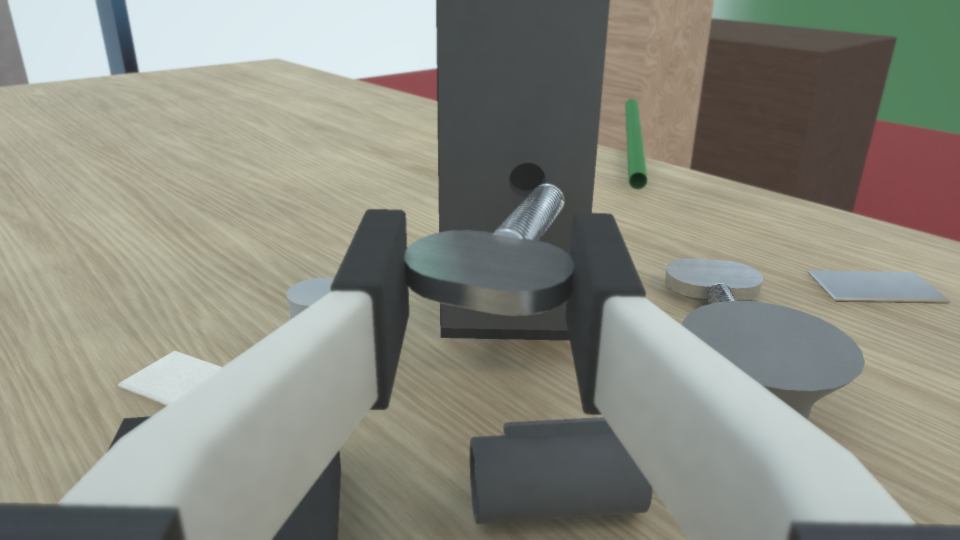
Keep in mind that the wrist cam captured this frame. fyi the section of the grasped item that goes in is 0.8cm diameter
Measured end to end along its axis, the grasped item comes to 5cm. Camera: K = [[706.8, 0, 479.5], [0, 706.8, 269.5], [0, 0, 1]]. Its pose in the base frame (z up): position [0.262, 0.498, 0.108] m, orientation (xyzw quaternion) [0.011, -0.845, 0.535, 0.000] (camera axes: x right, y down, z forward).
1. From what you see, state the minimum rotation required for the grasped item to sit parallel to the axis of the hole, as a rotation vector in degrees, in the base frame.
[1, 0, 20]

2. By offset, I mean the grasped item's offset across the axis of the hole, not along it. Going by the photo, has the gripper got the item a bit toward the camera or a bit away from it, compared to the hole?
A bit away from the camera, 3 mm.

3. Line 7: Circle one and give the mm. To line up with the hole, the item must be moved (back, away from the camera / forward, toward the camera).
Forward, toward the camera, 3 mm

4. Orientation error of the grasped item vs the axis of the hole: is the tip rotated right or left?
Right

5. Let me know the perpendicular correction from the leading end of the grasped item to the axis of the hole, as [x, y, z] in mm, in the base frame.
[4.6, 0.0, 2.1]
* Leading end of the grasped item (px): [548, 199]
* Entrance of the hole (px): [527, 180]
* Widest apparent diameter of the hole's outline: 37 px
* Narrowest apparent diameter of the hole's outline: 35 px
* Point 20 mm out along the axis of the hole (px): [531, 210]
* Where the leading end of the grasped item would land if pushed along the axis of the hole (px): [546, 189]
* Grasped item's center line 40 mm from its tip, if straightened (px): [563, 276]
